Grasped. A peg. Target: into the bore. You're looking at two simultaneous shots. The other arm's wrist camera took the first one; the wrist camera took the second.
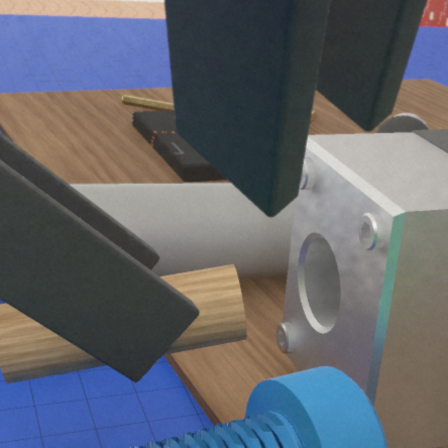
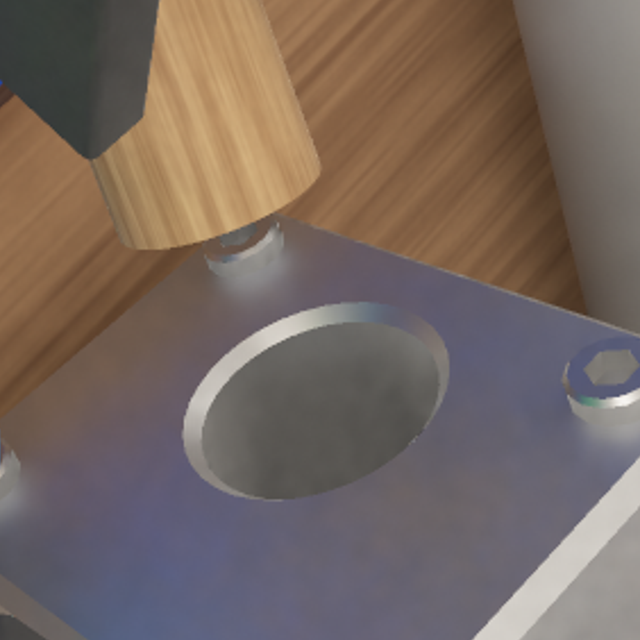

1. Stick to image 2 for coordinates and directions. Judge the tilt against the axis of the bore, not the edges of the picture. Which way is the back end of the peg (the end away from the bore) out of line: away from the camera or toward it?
Away from the camera
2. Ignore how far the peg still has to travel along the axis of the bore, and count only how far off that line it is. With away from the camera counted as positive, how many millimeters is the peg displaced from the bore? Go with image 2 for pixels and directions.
3.3 mm
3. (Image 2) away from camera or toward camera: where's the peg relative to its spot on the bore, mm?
away from camera, 3.3 mm
